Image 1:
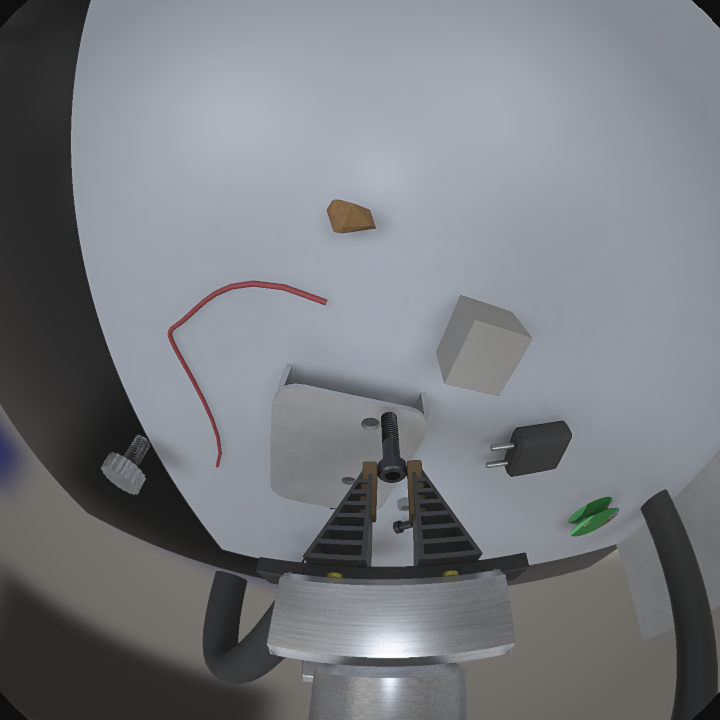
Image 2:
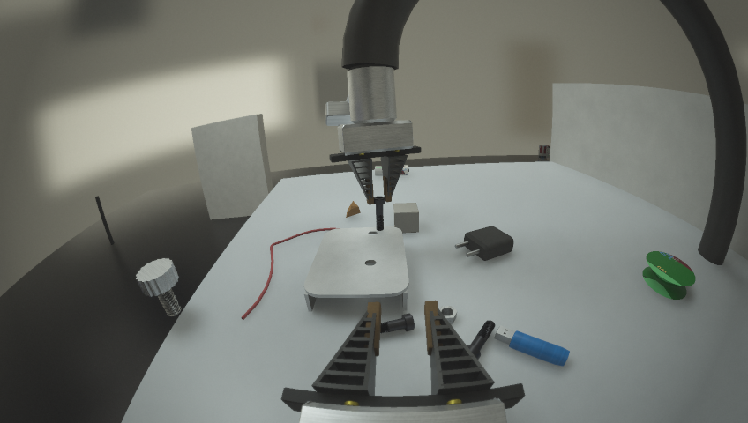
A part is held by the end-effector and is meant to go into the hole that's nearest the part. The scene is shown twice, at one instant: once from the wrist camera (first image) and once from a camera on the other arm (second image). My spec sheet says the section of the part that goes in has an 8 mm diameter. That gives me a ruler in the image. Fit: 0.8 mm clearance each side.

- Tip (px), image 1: (388, 416)
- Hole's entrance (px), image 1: (370, 424)
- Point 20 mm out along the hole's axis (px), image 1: (369, 455)
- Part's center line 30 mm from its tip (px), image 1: (392, 466)
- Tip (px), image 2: (379, 229)
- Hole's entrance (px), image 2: (372, 233)
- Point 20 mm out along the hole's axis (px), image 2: (371, 215)
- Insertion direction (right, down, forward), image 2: [0.06, 0.93, 0.37]
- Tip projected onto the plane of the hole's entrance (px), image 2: (379, 229)
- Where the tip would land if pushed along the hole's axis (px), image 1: (388, 416)
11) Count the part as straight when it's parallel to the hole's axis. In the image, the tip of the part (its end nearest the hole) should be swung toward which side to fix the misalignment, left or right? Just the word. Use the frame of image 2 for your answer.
right
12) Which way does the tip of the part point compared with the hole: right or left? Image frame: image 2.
Left
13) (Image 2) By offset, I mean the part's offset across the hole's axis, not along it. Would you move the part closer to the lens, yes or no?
Yes
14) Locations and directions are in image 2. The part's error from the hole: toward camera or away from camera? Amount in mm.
Away from camera, 7 mm.
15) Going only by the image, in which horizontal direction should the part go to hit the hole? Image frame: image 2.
Leftward
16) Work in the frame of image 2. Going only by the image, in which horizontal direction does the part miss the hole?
Rightward
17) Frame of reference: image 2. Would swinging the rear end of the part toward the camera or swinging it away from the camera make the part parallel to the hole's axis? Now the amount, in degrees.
Toward, 1 degree
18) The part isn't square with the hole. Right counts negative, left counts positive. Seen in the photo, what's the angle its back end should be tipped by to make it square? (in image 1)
2°
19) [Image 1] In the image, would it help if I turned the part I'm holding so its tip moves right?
Yes
